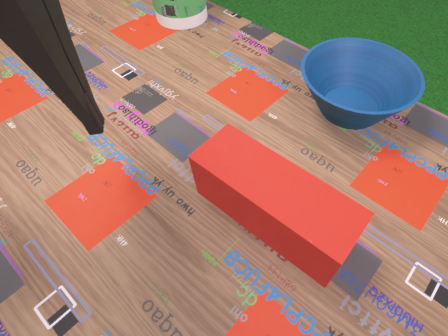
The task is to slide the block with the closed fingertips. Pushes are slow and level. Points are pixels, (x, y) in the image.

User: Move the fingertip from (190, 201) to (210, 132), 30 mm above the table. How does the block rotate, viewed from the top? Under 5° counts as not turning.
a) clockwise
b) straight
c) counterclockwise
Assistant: a
